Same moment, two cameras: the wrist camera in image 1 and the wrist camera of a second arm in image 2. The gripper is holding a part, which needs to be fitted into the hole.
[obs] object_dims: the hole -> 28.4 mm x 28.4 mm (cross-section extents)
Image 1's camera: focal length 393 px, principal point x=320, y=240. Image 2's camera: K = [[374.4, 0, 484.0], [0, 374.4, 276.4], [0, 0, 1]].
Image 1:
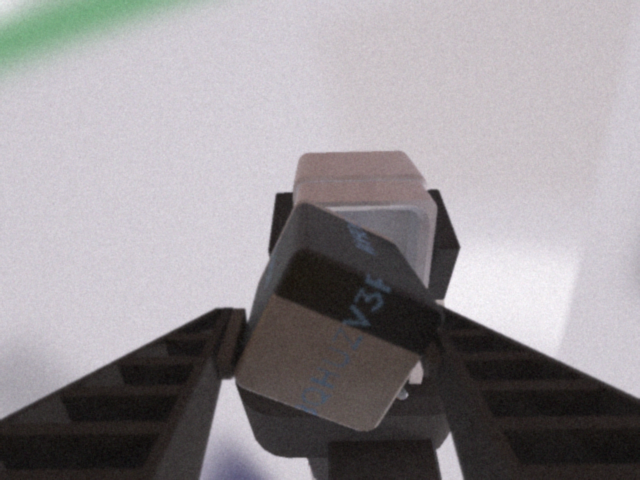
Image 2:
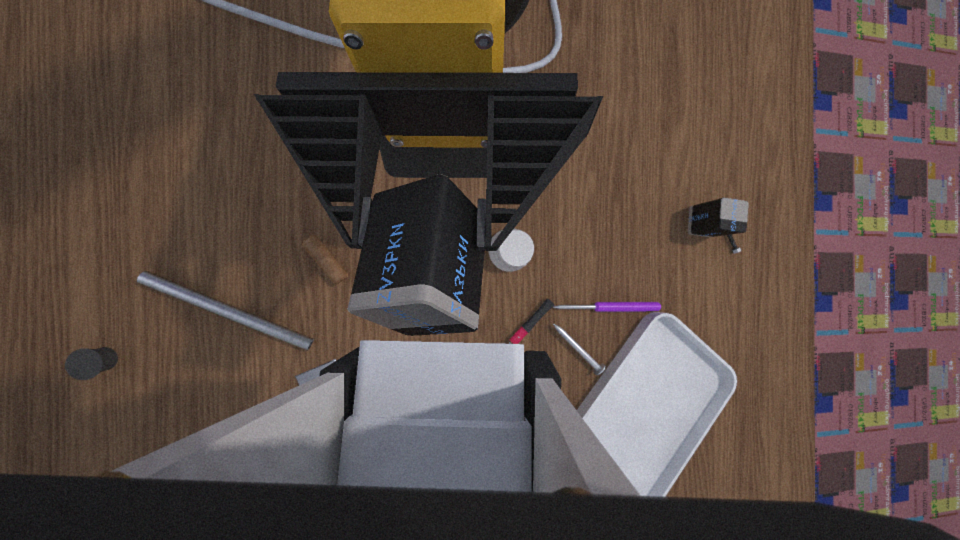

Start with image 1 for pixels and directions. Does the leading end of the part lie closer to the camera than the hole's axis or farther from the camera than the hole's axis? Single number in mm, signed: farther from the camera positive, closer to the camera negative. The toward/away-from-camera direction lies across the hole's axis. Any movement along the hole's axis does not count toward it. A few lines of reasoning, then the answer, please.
Image 1: leading end at x=325, y=265, hole at x=363, y=263
Image 2: leading end at x=414, y=322, hole at x=449, y=347
Let g be the gap along the axis, d the offset away from image 1's camera, and s the offset to the right in image 1
s ≈ -9.7 mm
In image 1 it looks -1.2 mm out along the axis: 0.51 g + 0.85 d + 0.08 s = -1.2
In image 2 it looks 6.3 mm out along the axis: 1.0 g + 0.05 d = 6.3
Solving: g = 6.5 mm, d = -4.4 mm
=> -4.4

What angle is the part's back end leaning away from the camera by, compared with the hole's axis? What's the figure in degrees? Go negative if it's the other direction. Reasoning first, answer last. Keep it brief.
Leading end at x=325, y=265
30 mm back along its center line: x=335, y=329
If it were straight, that would be at x=326, y=352
The difference has a component of 20.5 px closer to the camera
At about 4.48 px/mm, that's 20.5 / 4.48 = 4.6 mm
Its back end leans asin(4.6 / 30) = 9° that way, so its leading end points farther from the camera
=> -9

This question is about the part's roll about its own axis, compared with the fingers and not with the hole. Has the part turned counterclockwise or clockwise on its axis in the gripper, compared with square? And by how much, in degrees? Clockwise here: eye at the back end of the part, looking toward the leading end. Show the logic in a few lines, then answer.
Across its leading end, its midline runs from x=278, y=244 to x=370, y=285
Square in the fingers, that would run from x=273, y=267 to x=376, y=263
So it's rolled about 27° clockwise
=> Clockwise, 27 degrees

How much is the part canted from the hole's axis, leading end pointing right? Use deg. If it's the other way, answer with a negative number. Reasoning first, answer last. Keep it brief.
Leading end at x=325, y=265
30 mm back along its center line: x=335, y=329
If it were straight, that would be at x=326, y=352
The difference has a component of 11.2 px right
At about 5.74 px/mm, that's 11.2 / 5.74 = 2.0 mm
Its back end leans asin(2.0 / 30) = 4° that way, so its leading end points left
=> -4

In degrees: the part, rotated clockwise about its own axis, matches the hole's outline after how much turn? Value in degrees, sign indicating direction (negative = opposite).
-28

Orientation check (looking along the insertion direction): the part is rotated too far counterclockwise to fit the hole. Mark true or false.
False

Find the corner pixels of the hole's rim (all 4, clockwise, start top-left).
x=307, y=214, x=423, y=212, x=413, y=306, x=311, y=308

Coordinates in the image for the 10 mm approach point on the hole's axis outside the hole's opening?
x=367, y=284

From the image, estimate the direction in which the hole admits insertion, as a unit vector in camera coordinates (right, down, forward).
[0.00, -0.45, 0.89]

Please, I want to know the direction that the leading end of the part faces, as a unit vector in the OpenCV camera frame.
[-0.04, -0.30, 0.95]

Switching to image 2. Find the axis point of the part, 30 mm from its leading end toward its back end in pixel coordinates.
x=430, y=225

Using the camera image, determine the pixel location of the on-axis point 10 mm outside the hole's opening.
x=451, y=308

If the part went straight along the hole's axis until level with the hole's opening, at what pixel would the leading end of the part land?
x=413, y=347

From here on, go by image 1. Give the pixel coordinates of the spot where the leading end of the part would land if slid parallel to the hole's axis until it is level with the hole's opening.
x=325, y=252

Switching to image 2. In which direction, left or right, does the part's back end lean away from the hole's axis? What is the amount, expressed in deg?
Right, 4 degrees

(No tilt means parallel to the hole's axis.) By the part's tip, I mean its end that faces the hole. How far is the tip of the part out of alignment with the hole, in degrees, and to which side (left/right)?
4 degrees, left

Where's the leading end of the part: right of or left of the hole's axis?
Left

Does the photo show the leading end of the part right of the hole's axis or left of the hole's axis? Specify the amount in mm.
Left, 9.4 mm
